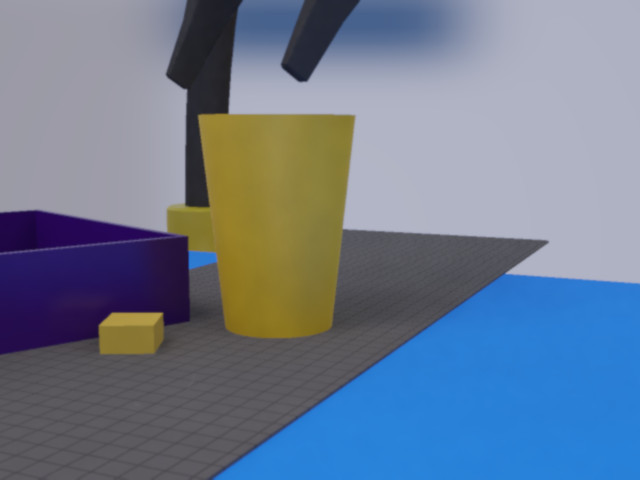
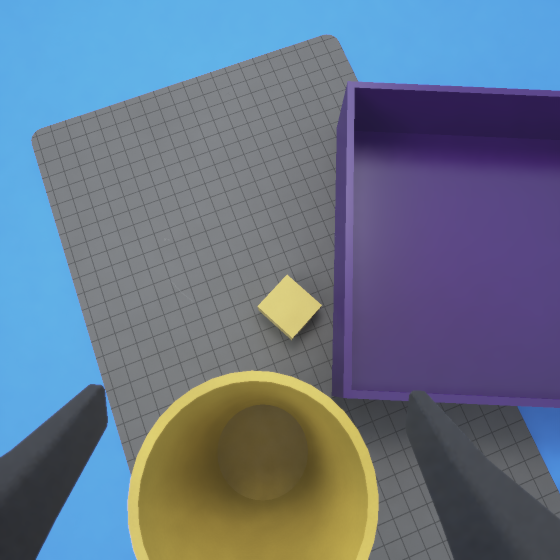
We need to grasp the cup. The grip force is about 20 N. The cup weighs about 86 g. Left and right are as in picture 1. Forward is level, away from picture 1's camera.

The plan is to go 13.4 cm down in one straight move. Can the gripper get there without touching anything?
No
